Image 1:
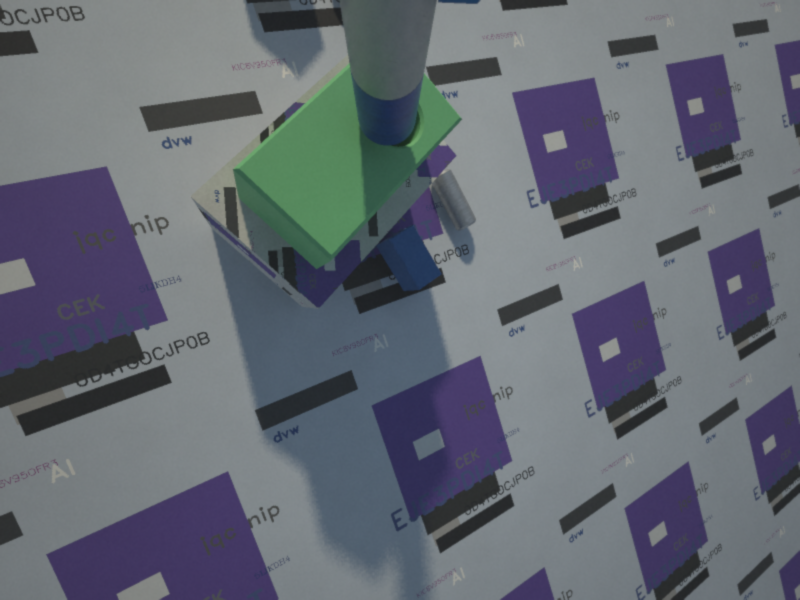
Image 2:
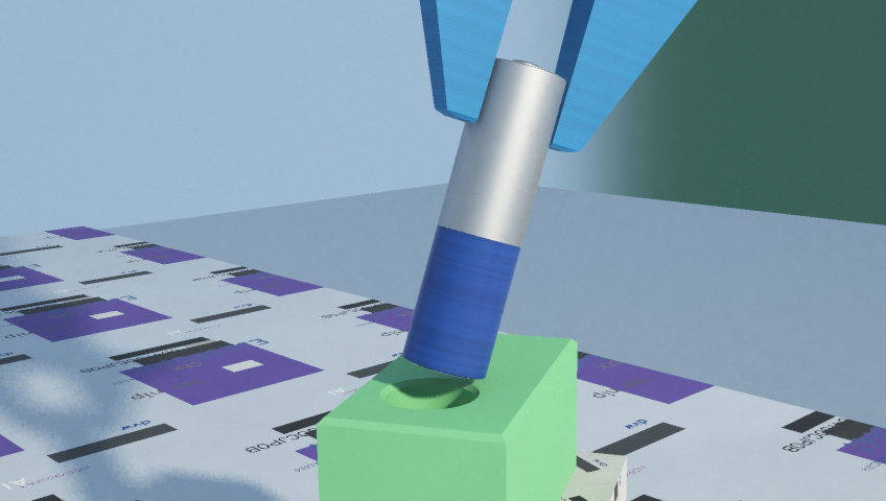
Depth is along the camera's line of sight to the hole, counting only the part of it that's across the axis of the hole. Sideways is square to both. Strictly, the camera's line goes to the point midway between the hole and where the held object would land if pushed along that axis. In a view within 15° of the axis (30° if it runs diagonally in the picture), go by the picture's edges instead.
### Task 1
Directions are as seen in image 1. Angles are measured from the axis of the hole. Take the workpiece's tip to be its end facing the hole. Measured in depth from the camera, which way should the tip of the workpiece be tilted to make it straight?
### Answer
Toward the camera
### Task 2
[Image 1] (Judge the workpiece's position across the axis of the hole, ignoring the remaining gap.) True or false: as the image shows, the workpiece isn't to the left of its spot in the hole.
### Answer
False
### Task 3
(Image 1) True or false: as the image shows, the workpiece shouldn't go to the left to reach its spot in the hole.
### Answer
True
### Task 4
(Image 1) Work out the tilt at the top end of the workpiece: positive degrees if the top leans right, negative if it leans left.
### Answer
-14°
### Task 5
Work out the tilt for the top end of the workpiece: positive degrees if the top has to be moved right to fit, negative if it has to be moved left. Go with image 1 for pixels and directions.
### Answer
+14°
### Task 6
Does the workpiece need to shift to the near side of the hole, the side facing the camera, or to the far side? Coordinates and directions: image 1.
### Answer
far
